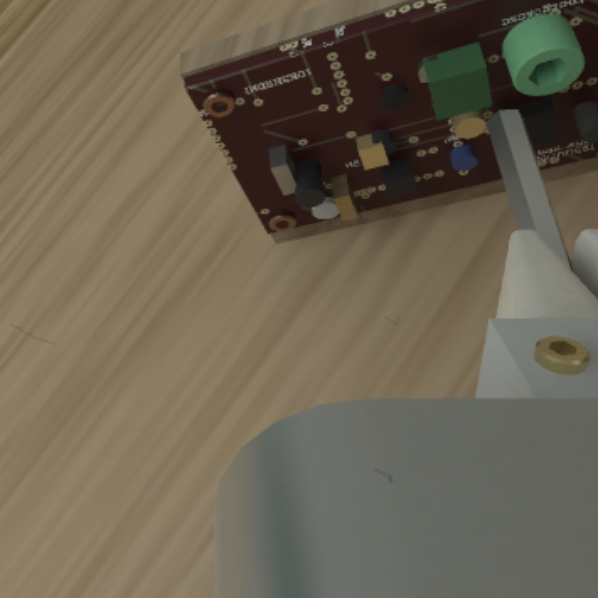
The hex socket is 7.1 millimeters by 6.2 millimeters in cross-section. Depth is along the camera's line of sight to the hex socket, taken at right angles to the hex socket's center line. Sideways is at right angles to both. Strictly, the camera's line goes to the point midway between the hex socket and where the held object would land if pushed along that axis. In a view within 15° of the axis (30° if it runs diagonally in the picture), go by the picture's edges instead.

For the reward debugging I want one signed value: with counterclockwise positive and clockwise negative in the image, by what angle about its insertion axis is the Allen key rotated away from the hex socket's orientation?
-17°
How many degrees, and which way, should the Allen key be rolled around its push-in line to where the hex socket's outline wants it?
17° counterclockwise.
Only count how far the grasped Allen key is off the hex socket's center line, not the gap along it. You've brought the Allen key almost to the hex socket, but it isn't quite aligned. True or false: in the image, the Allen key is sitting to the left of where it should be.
True
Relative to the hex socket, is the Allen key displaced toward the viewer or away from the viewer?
Away from the viewer
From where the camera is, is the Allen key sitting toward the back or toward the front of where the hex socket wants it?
back
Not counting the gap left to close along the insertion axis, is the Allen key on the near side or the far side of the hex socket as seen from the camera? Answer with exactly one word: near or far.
far
